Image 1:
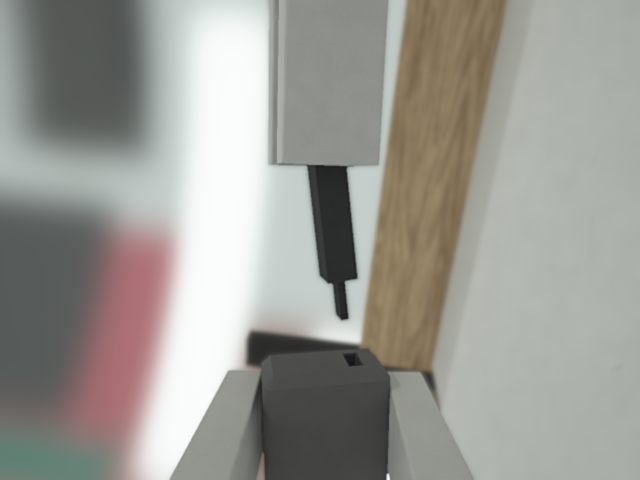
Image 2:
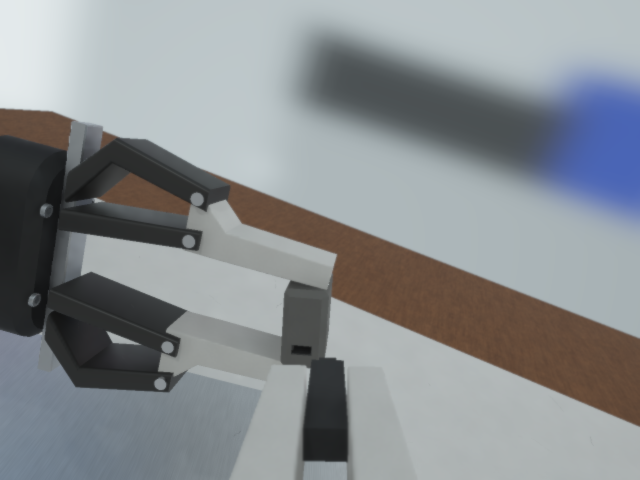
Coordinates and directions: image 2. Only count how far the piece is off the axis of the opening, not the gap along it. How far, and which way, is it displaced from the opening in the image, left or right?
9 mm right
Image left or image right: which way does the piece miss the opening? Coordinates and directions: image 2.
Image right
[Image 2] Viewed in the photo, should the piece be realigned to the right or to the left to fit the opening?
Left
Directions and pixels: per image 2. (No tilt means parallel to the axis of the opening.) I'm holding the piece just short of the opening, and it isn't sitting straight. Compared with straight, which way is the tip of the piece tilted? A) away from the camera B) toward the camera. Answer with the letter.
A
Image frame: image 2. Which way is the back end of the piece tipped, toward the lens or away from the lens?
Toward the lens
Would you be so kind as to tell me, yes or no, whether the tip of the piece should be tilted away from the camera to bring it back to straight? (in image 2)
No
